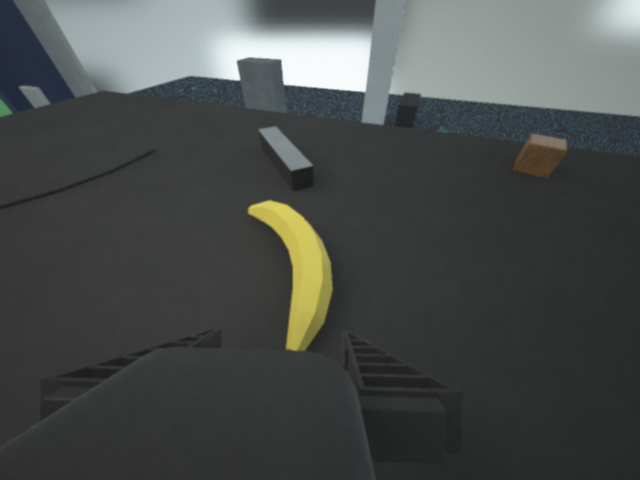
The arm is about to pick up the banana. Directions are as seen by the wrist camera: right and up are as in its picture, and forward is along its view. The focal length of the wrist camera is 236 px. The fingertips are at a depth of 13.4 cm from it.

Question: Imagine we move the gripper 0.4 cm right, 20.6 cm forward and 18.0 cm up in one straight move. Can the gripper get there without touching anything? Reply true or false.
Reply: false
